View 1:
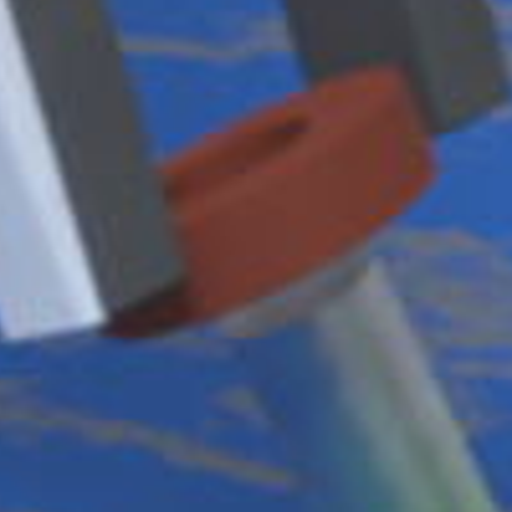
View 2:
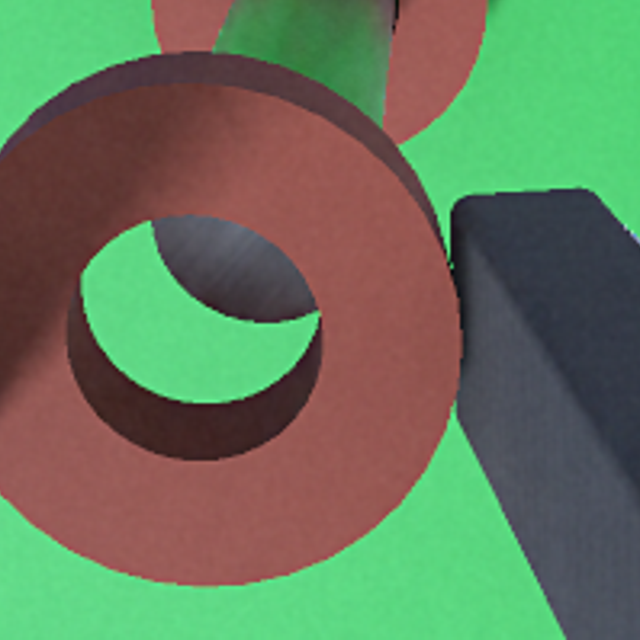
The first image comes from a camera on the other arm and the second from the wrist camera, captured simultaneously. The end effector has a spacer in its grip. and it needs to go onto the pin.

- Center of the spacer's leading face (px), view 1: (265, 251)
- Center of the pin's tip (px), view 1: (297, 292)
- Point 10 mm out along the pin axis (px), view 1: (245, 185)
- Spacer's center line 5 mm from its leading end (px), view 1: (239, 195)
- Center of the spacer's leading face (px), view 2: (201, 289)
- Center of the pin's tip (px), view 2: (259, 220)
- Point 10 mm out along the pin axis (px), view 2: (242, 287)
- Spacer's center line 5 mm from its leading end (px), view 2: (196, 320)
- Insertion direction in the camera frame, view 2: [0.20, -0.18, 0.96]
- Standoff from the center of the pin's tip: 5.5 mm
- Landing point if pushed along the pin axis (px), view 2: (212, 252)
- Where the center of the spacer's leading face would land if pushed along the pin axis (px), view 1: (293, 309)
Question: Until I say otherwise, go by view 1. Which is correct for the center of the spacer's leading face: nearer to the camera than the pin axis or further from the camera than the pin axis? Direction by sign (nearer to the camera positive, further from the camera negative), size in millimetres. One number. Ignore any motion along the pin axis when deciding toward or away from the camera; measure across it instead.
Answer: 3.3
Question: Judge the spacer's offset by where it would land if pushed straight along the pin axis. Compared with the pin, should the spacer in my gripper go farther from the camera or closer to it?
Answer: It should go farther from the camera.
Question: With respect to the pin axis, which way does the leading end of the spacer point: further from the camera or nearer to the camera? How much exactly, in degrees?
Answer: 5.0° nearer
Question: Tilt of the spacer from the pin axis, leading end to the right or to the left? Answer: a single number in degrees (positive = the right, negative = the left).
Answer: -1.0
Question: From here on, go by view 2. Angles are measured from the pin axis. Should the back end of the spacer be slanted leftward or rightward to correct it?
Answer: It should be slanted leftward.
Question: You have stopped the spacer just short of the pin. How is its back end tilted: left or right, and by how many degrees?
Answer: Right, 3.0°
